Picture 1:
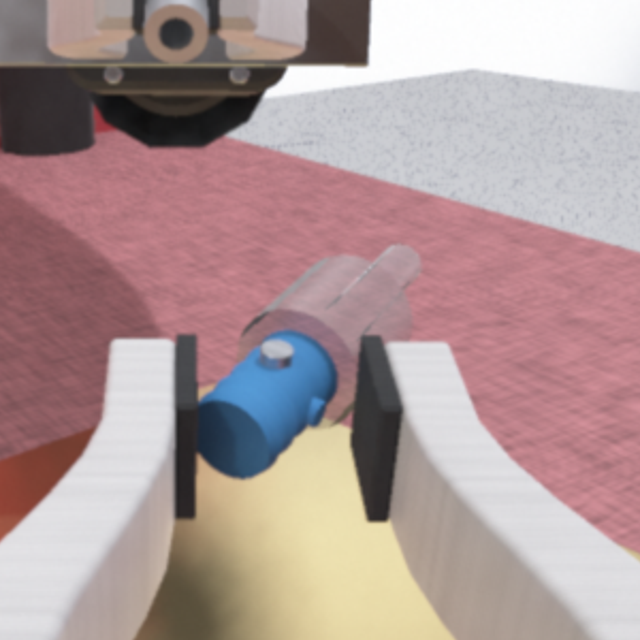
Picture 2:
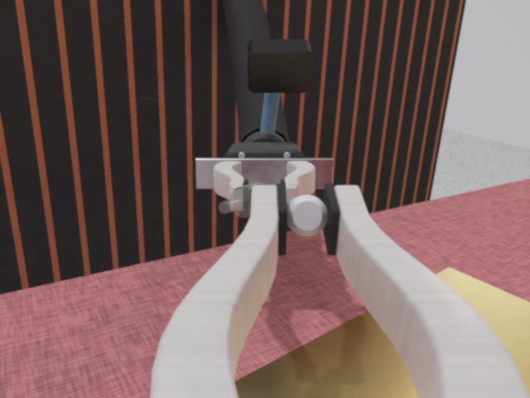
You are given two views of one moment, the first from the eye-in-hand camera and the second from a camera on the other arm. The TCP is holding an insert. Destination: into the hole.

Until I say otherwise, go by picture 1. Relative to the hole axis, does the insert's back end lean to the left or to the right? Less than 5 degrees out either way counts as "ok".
Left

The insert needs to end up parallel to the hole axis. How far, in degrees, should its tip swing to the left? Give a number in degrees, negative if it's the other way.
29

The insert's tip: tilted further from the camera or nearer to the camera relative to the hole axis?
Further

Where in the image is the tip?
(402, 262)

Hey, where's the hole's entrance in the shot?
(176, 34)

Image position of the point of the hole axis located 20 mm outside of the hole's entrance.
(175, 89)

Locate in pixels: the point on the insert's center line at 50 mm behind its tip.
(232, 436)

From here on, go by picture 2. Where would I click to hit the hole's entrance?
(300, 214)

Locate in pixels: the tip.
(223, 207)

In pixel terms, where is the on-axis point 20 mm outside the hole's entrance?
(296, 213)

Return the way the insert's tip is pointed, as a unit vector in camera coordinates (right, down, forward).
[-0.52, 0.15, -0.84]

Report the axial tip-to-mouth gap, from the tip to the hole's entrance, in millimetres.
70 mm

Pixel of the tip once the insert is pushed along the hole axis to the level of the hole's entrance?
(203, 209)

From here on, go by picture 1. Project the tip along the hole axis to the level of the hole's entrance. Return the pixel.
(352, 26)
